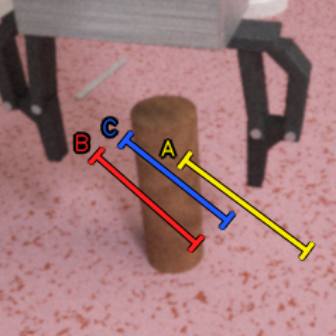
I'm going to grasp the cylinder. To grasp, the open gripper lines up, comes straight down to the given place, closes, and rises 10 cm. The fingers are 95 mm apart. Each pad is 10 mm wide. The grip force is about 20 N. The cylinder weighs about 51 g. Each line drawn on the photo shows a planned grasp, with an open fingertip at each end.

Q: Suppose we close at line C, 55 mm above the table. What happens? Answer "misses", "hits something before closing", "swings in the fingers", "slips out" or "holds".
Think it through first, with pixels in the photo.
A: Open fingertips: (125, 139) and (227, 220)
Way in: clear.
The fingers overlap it by 41 mm from their tips.
Width at the pads: 34 mm
Once gripped, the pads press on it head-on.
Weight: about 51 g
Center of mass: (169, 187), 2 mm horizontally from the middle of where it's gripped
The pads can hold that.
Answer: holds
